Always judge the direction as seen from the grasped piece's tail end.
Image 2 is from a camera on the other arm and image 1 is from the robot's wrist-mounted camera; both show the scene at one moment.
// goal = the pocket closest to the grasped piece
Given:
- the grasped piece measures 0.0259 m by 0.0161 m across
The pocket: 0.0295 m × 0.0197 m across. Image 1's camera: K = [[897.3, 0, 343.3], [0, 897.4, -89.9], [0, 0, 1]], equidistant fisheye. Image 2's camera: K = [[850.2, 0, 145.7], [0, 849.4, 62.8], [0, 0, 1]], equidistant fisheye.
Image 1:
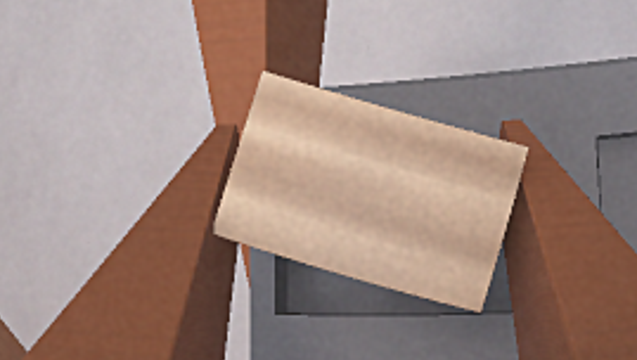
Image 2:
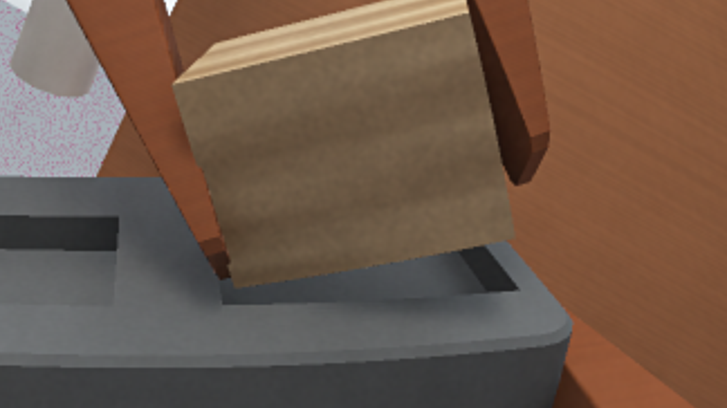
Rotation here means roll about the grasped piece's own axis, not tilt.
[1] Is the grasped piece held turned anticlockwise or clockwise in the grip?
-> Clockwise

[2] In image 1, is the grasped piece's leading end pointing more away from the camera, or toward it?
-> Away
